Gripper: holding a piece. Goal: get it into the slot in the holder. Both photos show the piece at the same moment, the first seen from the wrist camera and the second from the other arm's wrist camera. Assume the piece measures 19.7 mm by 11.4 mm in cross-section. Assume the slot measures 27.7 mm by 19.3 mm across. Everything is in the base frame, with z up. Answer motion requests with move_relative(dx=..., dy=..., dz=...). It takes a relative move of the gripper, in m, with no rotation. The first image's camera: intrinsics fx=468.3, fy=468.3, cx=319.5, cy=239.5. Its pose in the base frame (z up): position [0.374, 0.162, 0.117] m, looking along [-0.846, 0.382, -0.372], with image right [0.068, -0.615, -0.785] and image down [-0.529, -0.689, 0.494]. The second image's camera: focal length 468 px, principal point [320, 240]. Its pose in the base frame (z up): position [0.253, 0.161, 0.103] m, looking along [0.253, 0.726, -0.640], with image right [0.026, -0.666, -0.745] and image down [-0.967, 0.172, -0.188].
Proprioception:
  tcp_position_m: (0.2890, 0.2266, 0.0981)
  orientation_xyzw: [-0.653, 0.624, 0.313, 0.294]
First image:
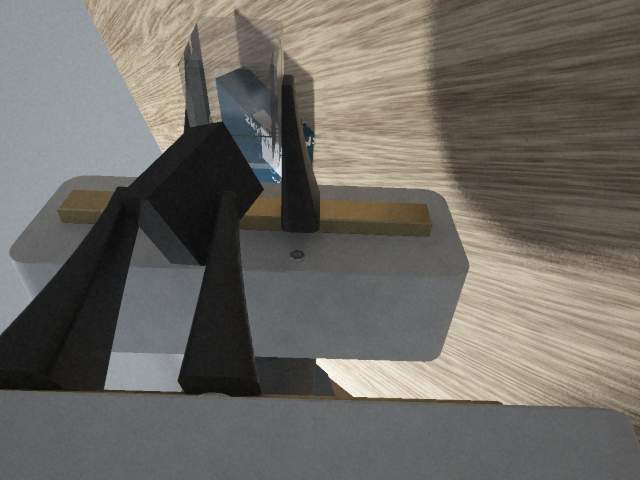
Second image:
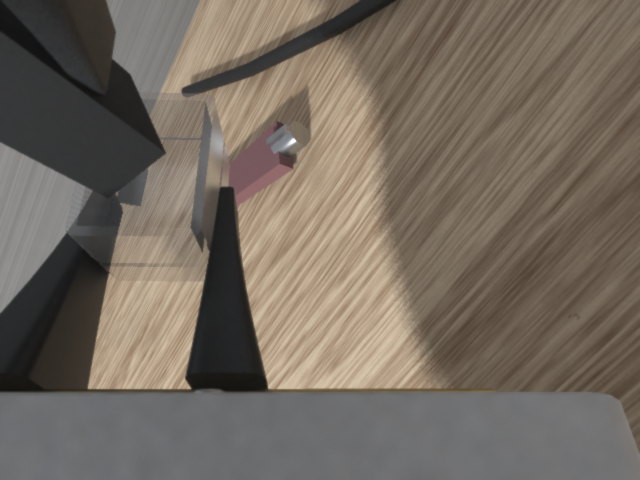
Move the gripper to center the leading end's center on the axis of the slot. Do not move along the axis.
move_relative(dx=0.0031, dy=0.0005, dz=-0.0002)
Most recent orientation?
[-0.653, 0.624, 0.313, 0.294]
